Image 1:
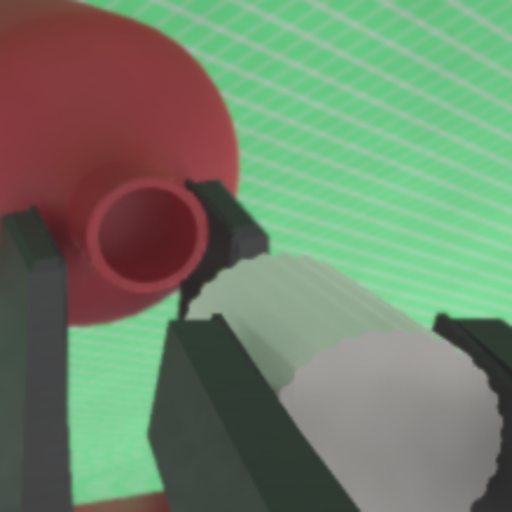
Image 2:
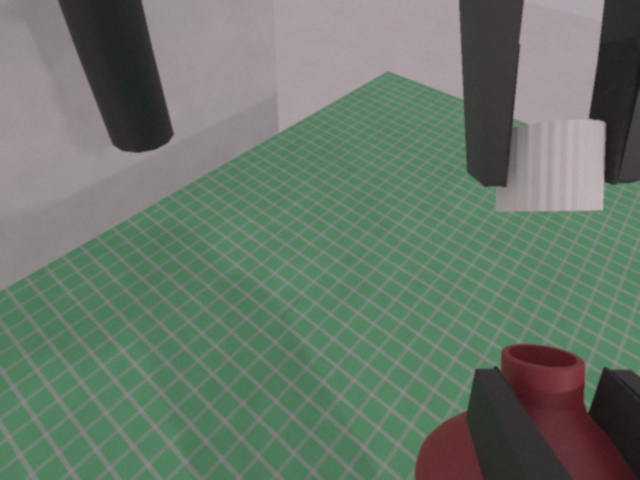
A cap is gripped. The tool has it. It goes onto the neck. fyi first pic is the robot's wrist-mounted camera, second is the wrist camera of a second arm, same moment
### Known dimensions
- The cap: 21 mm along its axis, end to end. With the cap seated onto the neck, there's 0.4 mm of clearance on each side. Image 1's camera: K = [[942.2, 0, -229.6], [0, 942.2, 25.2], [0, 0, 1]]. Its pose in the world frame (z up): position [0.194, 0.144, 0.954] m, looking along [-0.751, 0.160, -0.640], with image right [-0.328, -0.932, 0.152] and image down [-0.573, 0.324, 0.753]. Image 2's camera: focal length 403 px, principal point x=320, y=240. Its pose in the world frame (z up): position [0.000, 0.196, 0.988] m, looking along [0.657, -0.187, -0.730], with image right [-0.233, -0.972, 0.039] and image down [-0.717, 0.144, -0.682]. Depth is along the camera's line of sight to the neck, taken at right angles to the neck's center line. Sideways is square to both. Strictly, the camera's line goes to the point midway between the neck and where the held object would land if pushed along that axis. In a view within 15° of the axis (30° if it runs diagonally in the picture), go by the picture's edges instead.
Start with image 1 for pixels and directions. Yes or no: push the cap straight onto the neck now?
Yes. It's lined up and straight, so guide it straight on.
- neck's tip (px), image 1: x=148, y=235
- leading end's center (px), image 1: x=275, y=346
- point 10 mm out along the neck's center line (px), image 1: x=173, y=258
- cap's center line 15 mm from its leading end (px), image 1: x=347, y=410
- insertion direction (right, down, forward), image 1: [0.00, -0.13, 0.99]
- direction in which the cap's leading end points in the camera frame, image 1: [0.00, -0.13, 0.99]
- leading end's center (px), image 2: x=546, y=210
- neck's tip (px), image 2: x=541, y=355
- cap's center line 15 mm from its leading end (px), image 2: x=547, y=153
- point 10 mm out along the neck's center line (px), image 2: x=542, y=319
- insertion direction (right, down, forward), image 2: [0.01, 1.00, 0.07]
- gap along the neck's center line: 39.5 mm
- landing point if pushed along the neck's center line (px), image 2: x=541, y=355
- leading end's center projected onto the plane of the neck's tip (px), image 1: x=148, y=235
